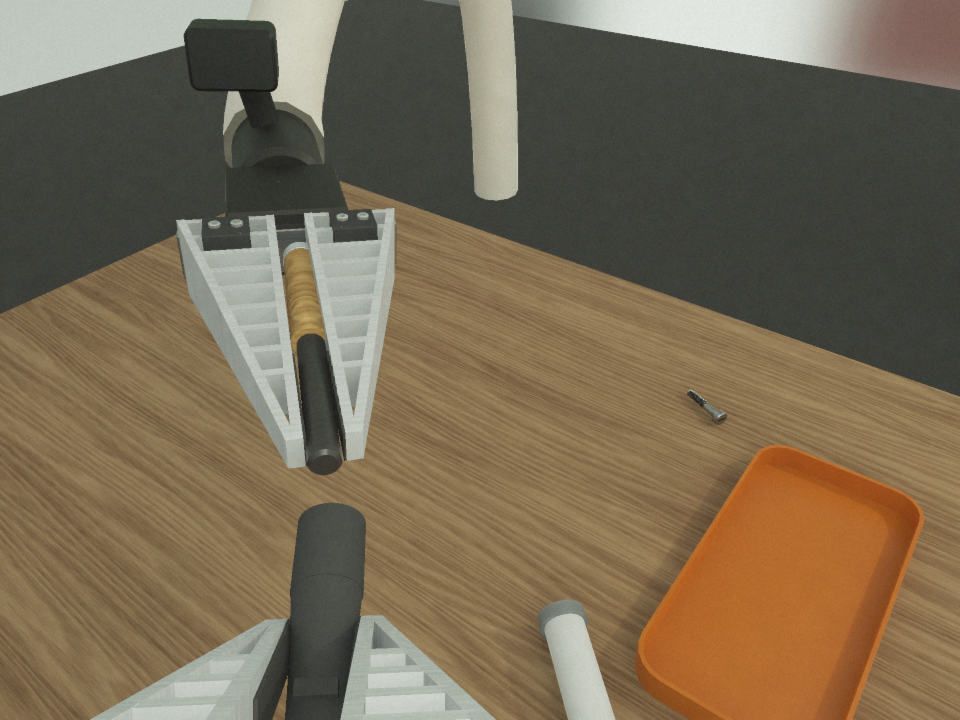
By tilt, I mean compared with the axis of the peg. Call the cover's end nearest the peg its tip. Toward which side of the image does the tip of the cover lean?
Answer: Right
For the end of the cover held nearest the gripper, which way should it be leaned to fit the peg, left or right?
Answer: right
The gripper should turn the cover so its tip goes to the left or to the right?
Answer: So the tip goes to the left.
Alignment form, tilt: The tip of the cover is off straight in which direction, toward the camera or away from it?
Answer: The tip is off straight by 5° toward the camera.
